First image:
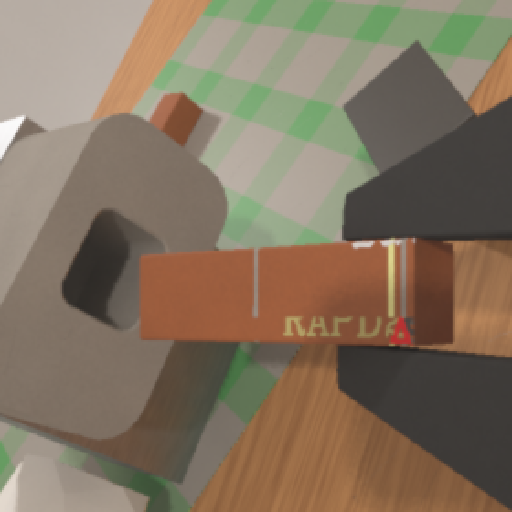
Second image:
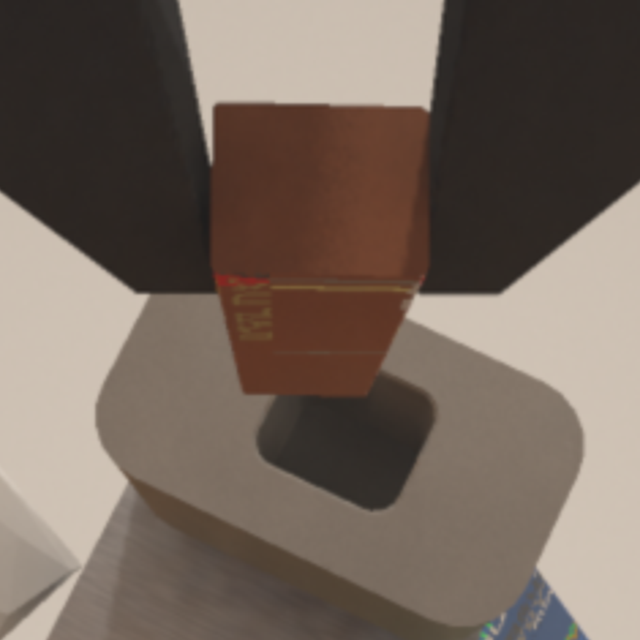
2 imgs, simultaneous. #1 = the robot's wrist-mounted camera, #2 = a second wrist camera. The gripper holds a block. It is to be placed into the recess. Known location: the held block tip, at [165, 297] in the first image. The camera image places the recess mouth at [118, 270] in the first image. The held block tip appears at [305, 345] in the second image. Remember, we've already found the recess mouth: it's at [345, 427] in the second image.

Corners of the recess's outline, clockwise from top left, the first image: [104, 202], [172, 247], [131, 336], [56, 297]
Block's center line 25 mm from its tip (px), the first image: [268, 295]
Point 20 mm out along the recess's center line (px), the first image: [173, 270]
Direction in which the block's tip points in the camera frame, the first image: [-0.84, 0.02, 0.54]
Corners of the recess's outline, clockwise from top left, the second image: [304, 337], [444, 402], [387, 519], [246, 452]
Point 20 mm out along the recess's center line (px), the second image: [348, 385]
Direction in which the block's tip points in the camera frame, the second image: [-0.05, -0.01, 1.00]
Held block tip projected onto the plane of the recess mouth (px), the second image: [308, 400]
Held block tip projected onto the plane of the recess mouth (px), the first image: [100, 295]
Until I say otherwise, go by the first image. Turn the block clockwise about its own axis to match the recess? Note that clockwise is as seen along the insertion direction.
Yes
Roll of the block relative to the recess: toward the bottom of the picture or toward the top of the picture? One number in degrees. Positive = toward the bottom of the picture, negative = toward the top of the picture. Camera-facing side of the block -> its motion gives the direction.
26
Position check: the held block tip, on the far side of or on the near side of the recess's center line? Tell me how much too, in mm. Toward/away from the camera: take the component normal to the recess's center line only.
4 mm to the near side
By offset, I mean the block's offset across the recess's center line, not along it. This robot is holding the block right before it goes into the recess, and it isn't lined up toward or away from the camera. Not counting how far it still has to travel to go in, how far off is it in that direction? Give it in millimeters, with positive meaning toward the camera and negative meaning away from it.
+4 mm
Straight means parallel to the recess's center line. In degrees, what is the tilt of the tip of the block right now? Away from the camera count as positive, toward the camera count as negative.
-8°
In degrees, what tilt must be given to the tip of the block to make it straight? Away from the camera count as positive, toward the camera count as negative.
+8°
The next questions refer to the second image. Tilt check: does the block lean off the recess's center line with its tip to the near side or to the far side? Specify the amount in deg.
8° to the far side
